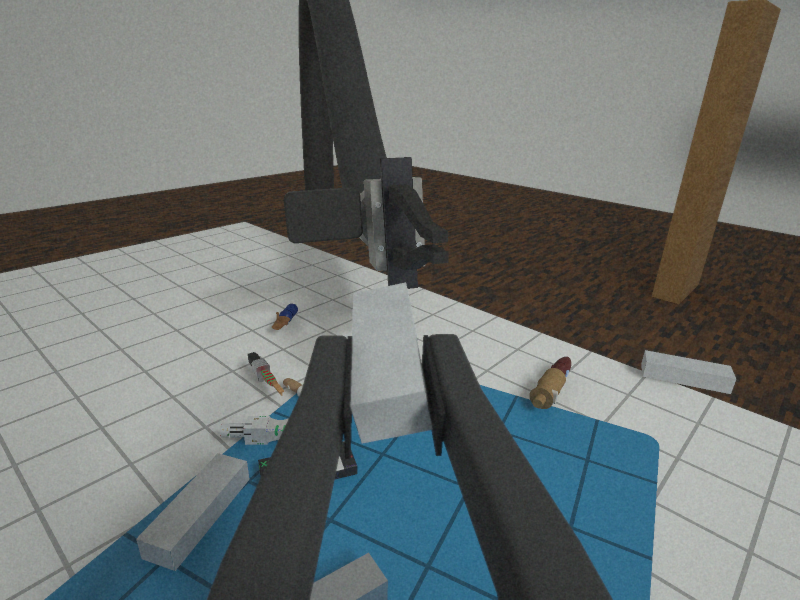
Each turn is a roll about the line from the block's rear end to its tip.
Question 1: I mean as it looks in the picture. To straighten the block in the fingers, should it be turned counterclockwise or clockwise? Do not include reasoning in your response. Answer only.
Clockwise
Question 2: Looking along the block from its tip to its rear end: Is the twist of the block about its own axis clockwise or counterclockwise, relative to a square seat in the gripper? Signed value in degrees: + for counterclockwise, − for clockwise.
-13
